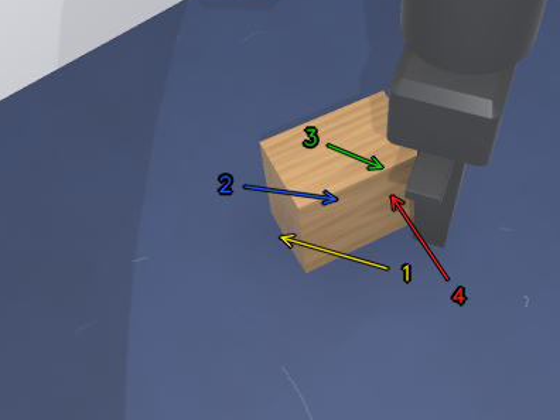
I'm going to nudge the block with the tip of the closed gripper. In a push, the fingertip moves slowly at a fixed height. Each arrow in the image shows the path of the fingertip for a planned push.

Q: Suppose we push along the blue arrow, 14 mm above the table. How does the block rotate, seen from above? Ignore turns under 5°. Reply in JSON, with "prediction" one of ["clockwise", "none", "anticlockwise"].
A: {"prediction": "anticlockwise"}
